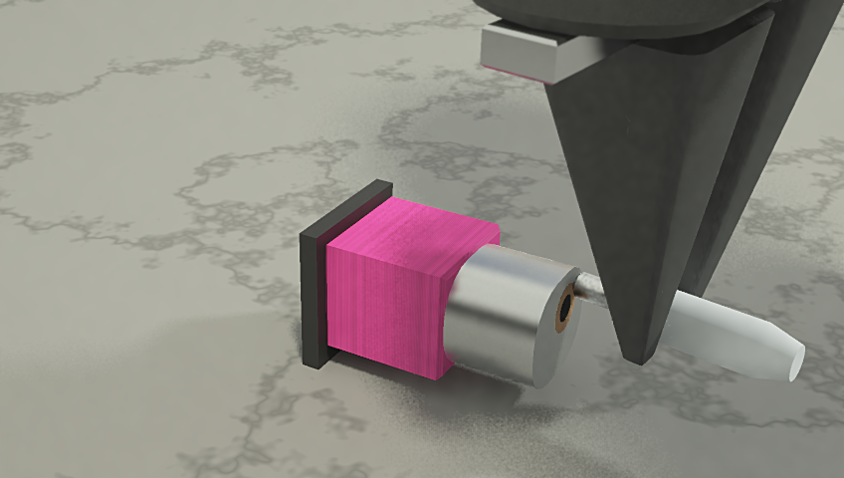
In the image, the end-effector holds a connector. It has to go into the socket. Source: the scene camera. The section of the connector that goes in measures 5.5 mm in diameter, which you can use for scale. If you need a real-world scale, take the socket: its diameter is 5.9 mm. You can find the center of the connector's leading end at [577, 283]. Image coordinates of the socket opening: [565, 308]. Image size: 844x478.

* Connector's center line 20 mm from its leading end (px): [665, 315]
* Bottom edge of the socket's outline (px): [561, 322]
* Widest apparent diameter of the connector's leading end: 19 px
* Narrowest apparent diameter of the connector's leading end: 8 px
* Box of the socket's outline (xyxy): [559, 294, 570, 322]
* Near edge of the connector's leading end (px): [573, 282]
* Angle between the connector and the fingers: 90°
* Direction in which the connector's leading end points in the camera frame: [-0.80, -0.29, 0.52]
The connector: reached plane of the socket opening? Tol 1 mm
Yes
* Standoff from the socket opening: 0.4 mm
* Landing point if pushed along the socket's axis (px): [575, 282]
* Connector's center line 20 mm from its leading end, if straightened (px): [671, 309]
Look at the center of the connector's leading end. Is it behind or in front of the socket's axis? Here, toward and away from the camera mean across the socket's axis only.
Behind
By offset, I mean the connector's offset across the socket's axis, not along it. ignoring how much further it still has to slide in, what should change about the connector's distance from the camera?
make it closer
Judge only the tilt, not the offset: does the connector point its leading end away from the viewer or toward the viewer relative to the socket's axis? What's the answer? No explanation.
Away
